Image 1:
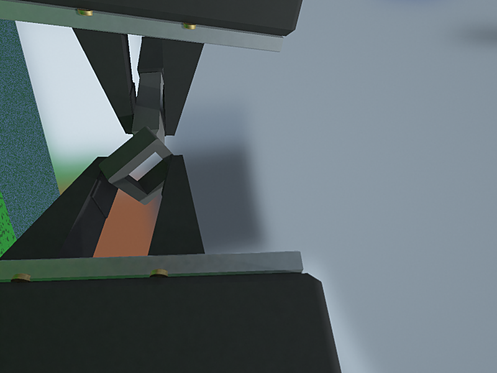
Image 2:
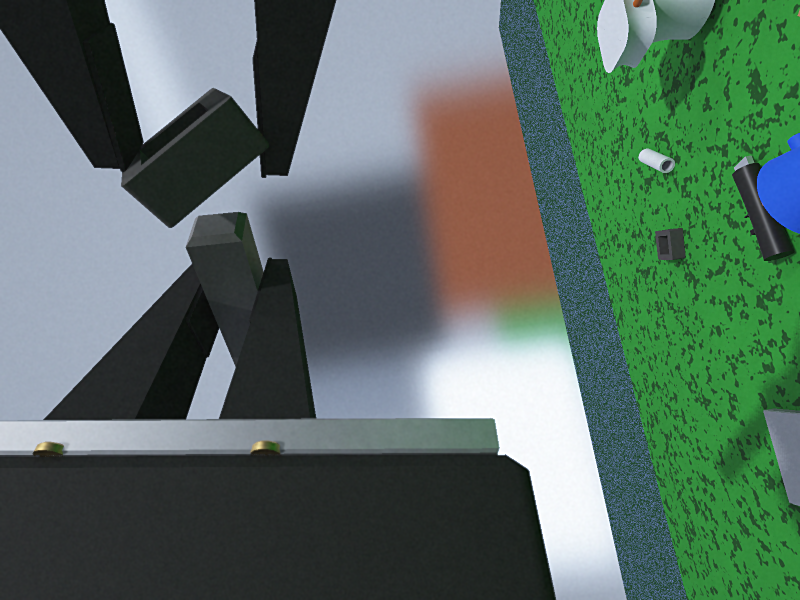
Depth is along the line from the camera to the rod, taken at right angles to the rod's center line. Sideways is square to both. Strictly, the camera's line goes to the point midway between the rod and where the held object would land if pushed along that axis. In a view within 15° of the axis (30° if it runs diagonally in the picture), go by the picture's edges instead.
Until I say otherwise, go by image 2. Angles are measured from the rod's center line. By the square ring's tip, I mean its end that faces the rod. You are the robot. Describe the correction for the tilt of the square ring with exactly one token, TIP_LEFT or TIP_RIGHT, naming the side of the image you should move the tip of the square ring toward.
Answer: TIP_LEFT
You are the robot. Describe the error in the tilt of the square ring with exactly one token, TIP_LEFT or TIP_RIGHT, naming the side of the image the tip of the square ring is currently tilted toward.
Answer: TIP_RIGHT
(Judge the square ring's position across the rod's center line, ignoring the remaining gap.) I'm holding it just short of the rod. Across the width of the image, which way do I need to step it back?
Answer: To the left.
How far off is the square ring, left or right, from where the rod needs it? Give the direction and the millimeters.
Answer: 2 mm right
